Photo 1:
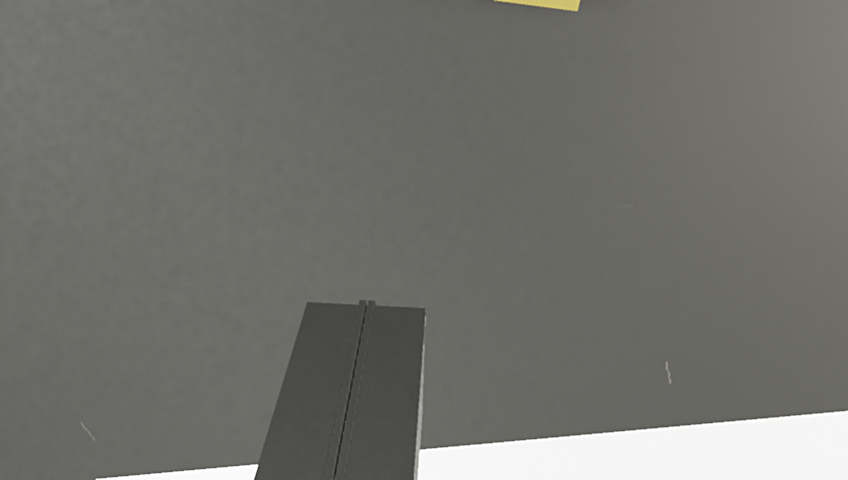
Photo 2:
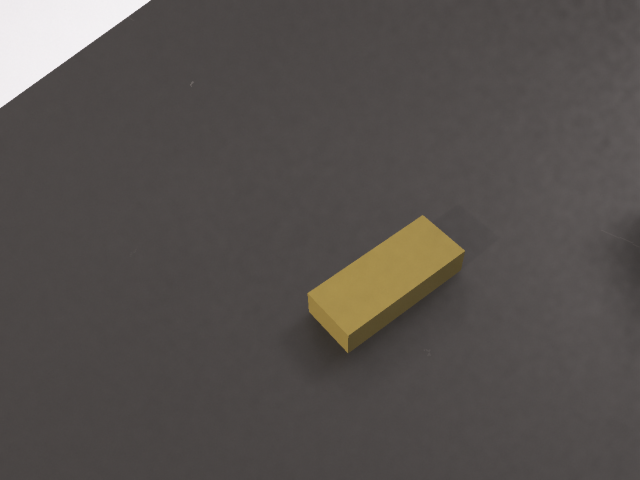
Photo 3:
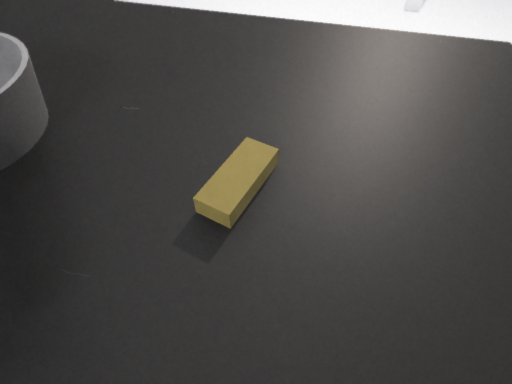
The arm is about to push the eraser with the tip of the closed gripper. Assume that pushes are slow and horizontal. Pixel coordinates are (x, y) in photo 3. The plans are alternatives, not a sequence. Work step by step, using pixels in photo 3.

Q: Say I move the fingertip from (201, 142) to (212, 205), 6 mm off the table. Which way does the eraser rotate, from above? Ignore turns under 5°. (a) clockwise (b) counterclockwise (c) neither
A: Center of mass: (239, 179)
Looking along the push, its line passes 17 mm right of the center of mass.
Pushing on the right turns it counterclockwise.
Answer: b

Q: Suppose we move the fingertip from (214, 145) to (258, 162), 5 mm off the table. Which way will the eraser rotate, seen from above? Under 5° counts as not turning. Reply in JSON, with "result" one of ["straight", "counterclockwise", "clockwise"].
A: Center of mass: (239, 179)
Looking along the push, its line passes 18 mm left of the center of mass.
Pushing on the left turns it clockwise.
Answer: {"result": "clockwise"}

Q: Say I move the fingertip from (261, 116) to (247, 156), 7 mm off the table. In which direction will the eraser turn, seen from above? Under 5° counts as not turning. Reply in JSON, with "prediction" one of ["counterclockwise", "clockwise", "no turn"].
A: Center of mass: (239, 179)
The line of the push goes through the center of mass.
That leaves almost no lever to turn it.
Answer: {"prediction": "no turn"}

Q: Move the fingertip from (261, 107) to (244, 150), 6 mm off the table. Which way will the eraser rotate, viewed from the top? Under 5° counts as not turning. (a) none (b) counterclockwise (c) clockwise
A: Center of mass: (239, 179)
Looking along the push, its line passes 3 mm right of the center of mass.
That leaves almost no lever to turn it.
Answer: a
